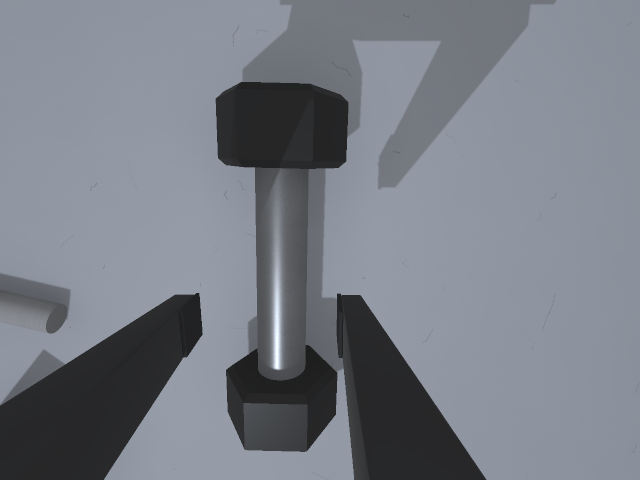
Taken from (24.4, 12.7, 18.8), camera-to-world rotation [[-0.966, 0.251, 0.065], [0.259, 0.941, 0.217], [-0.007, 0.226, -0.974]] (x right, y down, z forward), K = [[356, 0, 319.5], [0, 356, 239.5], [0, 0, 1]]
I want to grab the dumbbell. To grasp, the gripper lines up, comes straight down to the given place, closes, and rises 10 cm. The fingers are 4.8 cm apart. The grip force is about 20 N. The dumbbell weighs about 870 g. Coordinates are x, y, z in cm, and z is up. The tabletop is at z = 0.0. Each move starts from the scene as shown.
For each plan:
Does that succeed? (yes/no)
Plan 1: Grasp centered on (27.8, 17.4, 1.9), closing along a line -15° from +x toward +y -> yes
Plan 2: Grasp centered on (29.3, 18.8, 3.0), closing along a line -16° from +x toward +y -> no
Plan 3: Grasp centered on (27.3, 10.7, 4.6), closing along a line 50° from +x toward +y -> no
